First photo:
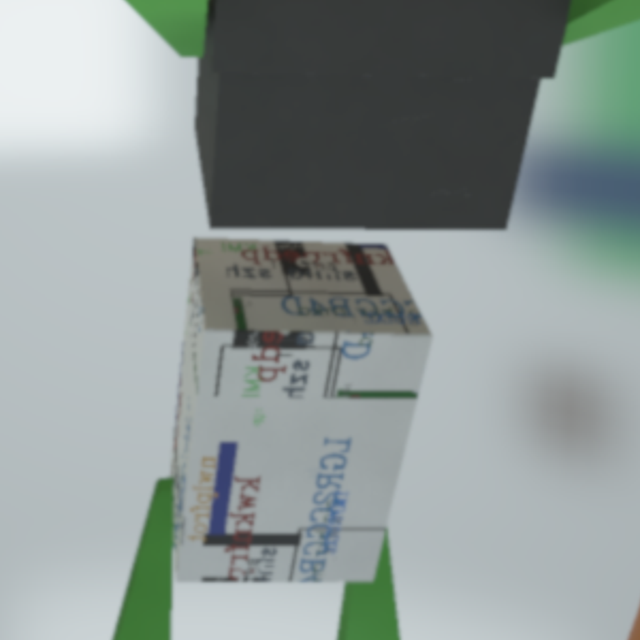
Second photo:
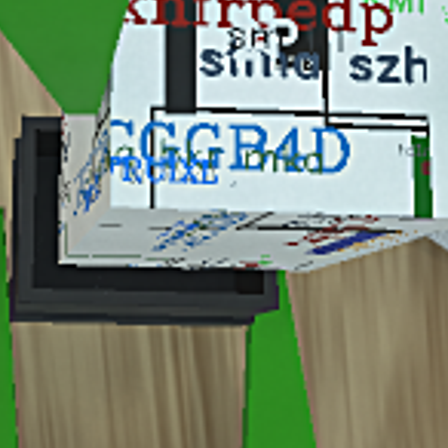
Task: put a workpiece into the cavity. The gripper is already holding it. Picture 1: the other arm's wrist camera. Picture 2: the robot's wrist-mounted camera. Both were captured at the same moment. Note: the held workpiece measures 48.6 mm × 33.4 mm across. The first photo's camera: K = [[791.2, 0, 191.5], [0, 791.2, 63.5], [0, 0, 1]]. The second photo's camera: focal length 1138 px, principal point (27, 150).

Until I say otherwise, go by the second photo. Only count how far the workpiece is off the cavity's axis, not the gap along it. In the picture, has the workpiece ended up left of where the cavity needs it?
No
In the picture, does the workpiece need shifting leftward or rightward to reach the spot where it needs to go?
It needs shifting leftward.
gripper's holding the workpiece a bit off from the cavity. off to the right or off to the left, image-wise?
to the right
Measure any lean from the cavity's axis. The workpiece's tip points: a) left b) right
a
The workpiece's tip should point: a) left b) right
b
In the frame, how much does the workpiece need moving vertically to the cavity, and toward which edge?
1.4 mm, toward the bottom edge
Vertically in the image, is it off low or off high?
High
